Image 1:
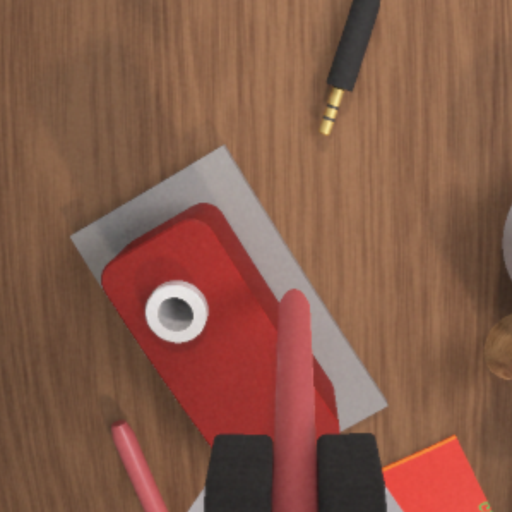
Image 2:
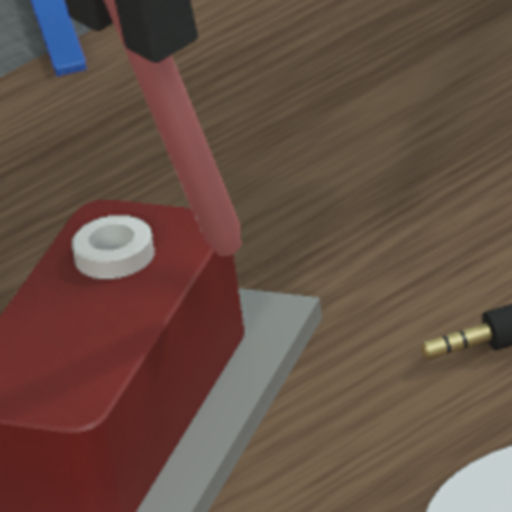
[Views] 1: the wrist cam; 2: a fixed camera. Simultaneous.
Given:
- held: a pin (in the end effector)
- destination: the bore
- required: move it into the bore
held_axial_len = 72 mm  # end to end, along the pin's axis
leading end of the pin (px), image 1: (294, 298)
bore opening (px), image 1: (175, 314)
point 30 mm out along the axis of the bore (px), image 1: (152, 358)
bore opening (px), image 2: (111, 237)
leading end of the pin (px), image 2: (228, 246)
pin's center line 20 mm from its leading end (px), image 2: (196, 168)
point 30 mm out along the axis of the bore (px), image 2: (88, 105)
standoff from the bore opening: 7 mm
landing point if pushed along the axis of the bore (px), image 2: (232, 279)
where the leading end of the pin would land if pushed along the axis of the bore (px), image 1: (293, 289)

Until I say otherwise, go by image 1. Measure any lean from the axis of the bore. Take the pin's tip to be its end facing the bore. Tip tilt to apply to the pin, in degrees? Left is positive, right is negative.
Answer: -3°

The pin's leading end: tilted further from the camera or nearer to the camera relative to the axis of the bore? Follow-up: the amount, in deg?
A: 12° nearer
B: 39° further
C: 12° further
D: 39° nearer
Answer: A

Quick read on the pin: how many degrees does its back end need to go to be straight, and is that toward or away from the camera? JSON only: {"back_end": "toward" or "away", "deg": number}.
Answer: {"back_end": "toward", "deg": 12}

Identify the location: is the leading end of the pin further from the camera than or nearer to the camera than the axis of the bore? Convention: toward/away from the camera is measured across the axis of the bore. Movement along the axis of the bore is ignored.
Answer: nearer

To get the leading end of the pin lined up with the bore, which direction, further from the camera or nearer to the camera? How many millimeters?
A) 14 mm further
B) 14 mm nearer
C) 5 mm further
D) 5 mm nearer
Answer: A

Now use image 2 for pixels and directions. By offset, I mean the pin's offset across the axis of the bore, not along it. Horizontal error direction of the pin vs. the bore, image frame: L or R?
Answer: R

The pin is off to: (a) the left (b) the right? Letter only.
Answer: b
